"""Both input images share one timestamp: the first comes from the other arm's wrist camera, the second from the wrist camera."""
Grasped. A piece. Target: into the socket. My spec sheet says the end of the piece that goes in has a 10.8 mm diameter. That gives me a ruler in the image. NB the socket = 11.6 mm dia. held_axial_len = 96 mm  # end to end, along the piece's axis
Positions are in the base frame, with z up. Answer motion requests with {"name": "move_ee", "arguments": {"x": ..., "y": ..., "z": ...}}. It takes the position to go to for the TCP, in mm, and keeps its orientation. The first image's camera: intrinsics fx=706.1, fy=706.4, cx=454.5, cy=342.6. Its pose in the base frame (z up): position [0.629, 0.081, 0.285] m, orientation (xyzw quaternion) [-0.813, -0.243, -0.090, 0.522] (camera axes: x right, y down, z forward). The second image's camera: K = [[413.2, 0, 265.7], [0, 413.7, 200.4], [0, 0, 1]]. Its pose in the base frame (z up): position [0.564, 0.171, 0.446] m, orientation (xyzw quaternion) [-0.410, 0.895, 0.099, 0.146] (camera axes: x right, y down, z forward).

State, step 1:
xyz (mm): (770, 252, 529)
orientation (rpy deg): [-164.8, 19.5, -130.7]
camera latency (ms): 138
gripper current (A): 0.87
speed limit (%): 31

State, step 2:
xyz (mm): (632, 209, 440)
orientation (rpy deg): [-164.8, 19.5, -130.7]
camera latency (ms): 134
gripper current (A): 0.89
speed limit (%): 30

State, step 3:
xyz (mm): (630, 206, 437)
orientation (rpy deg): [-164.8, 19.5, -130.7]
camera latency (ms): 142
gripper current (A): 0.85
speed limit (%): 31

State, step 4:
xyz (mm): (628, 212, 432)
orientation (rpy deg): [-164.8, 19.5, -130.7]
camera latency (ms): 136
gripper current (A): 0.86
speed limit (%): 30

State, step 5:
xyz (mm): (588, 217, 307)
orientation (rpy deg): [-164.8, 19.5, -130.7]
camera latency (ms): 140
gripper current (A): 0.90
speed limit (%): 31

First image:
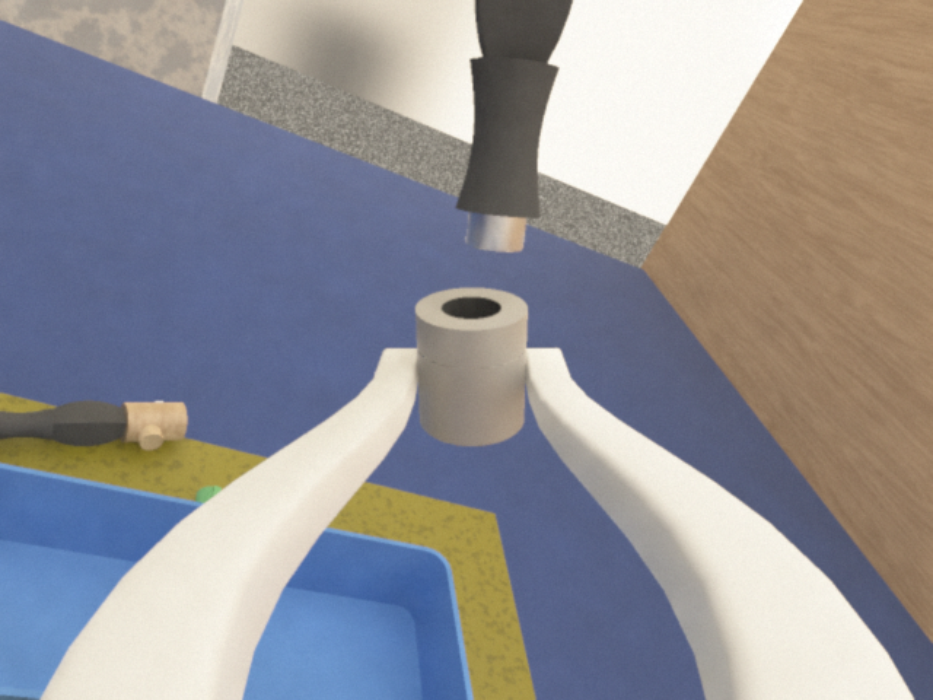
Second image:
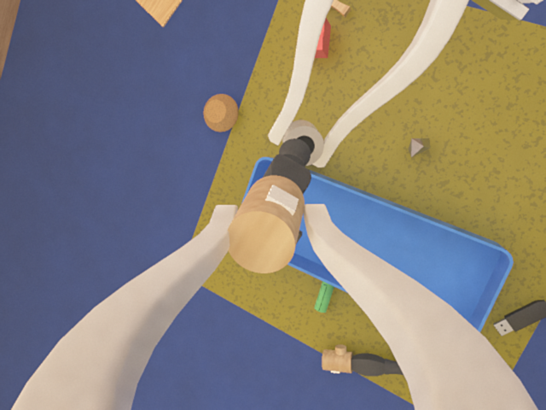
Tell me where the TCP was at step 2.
(632, 209, 440)
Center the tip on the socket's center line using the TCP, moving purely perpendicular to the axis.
{"name": "move_ee", "arguments": {"x": 585, "y": 214, "z": 305}}
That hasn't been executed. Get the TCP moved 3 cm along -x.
{"name": "move_ee", "arguments": {"x": 558, "y": 217, "z": 307}}
